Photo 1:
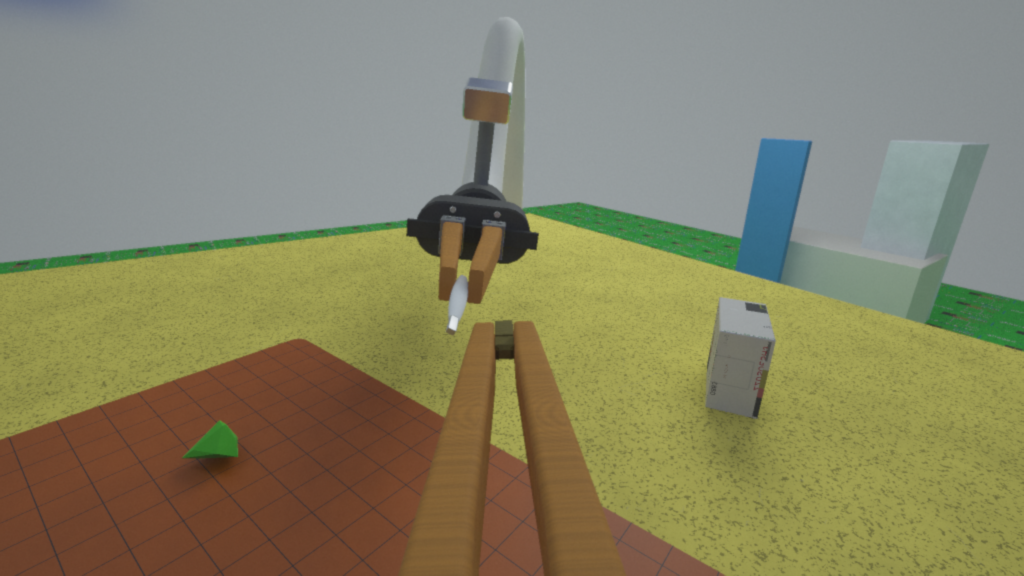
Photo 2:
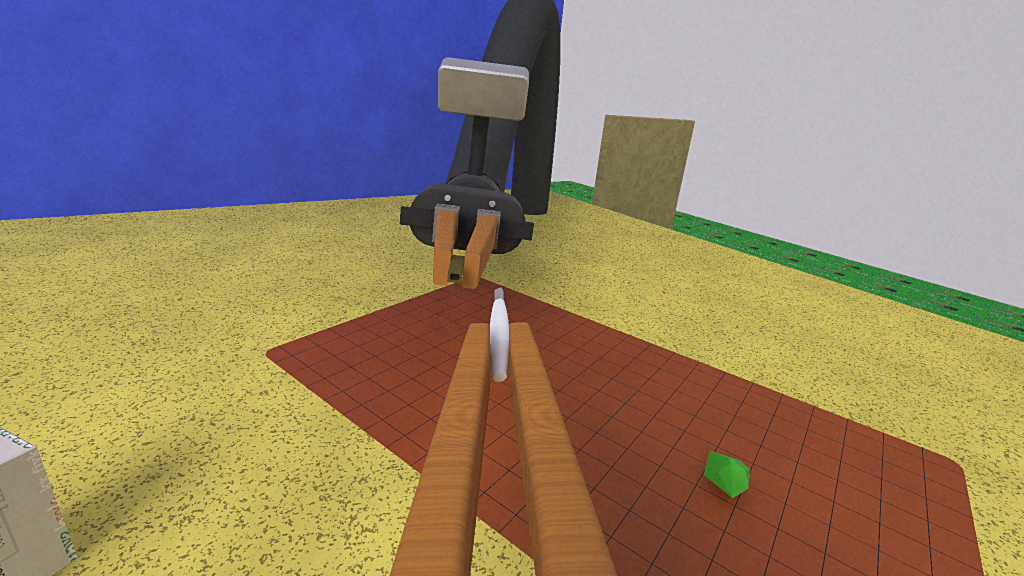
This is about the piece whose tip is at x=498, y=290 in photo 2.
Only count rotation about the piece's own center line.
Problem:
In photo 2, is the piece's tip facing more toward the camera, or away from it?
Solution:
Away
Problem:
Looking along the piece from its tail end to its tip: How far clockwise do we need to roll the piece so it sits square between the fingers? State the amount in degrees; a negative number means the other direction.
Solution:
+23
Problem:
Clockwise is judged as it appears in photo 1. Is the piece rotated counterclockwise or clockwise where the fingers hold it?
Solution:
Clockwise
